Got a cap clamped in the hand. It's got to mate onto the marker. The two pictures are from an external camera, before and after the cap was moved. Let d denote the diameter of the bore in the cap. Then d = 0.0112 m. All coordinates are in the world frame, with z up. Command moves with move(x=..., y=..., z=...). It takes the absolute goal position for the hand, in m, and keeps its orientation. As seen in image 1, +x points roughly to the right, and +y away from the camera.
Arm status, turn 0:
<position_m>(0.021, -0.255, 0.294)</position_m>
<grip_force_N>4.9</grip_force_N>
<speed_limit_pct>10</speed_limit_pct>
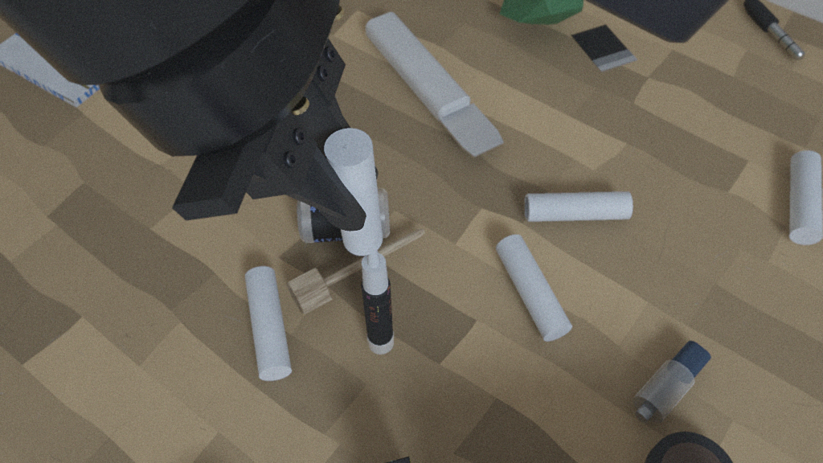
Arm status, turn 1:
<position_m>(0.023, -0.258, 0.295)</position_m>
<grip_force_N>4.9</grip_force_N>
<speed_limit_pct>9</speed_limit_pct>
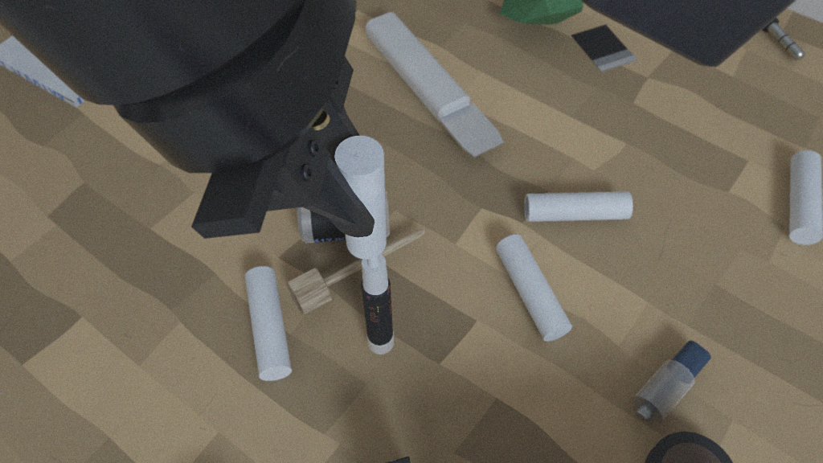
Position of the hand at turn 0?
(0.021, -0.255, 0.294)

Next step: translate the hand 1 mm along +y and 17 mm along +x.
move(x=0.040, y=-0.257, z=0.295)
